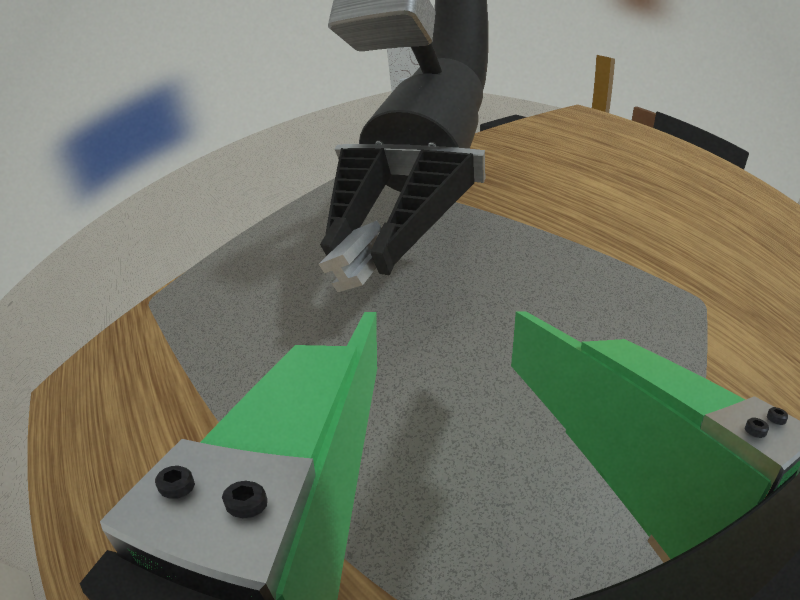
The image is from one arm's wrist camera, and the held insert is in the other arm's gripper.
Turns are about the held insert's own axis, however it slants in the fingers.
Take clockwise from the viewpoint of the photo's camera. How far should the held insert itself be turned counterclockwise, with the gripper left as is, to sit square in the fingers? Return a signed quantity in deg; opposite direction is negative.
-27

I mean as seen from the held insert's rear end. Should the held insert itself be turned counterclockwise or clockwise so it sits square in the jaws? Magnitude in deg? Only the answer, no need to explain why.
27° counterclockwise
